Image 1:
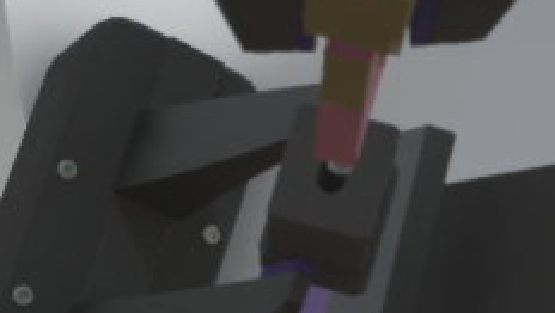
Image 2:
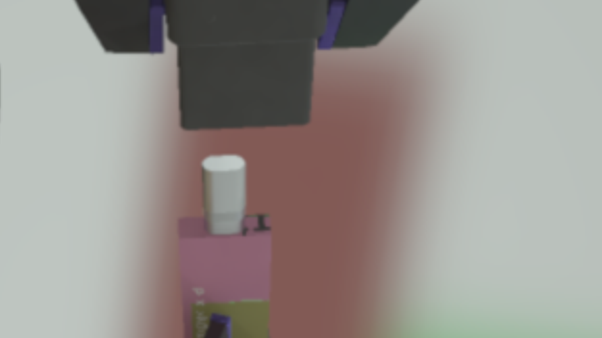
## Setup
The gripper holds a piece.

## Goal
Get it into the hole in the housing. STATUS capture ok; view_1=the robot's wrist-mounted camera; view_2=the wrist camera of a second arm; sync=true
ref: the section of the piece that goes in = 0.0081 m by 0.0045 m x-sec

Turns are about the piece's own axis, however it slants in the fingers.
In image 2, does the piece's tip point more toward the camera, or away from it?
toward

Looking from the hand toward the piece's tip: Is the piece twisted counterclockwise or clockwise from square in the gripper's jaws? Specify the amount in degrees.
clockwise, 18.6°

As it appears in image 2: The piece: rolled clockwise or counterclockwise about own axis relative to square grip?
counterclockwise

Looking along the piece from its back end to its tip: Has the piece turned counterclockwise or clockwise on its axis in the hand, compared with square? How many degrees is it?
clockwise, 18.6°

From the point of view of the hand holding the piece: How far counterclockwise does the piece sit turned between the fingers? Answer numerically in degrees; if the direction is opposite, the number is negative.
-18.6
